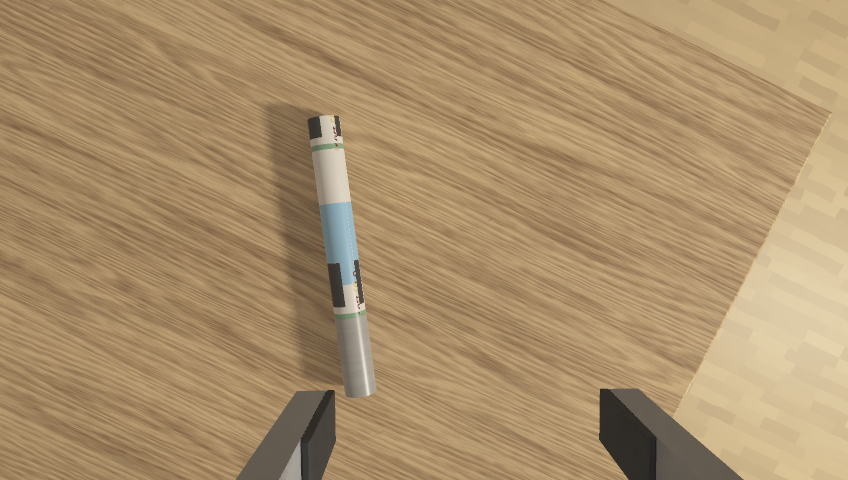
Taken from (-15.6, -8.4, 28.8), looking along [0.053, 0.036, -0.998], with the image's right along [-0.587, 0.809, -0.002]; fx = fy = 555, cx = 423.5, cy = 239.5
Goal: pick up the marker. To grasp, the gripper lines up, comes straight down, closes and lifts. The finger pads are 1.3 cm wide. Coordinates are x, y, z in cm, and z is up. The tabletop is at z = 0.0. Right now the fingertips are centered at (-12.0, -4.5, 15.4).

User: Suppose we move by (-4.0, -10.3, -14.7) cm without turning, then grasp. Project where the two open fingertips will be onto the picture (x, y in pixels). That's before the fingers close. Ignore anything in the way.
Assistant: (261, 121) and (390, 120)

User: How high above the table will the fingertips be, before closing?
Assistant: 0.7 cm

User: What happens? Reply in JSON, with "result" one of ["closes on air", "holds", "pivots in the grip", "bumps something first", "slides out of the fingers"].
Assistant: {"result": "holds"}
